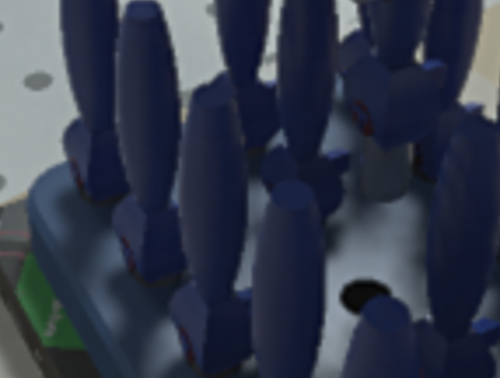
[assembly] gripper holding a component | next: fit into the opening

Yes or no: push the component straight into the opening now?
No. Move the component 1.1 mm to the left and 6.3 mm nearer to the camera. Then slide it straight in.

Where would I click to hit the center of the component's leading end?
(383, 186)

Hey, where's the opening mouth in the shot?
(366, 297)

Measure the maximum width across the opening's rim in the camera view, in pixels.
53 px

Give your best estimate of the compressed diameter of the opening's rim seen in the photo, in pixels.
39 px

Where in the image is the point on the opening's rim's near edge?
(365, 317)

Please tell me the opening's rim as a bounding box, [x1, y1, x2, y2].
[340, 278, 393, 317]

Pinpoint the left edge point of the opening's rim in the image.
(340, 295)

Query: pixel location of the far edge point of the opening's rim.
(368, 278)

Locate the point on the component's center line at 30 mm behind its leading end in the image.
(398, 27)

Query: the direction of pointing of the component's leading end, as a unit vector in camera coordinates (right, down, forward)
[-0.01, 0.76, 0.65]

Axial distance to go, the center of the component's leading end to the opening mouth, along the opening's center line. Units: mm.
18.2 mm

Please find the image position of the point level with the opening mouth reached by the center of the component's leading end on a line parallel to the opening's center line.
(376, 270)

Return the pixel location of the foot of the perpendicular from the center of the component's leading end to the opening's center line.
(373, 214)

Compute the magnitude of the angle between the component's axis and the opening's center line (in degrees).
0°
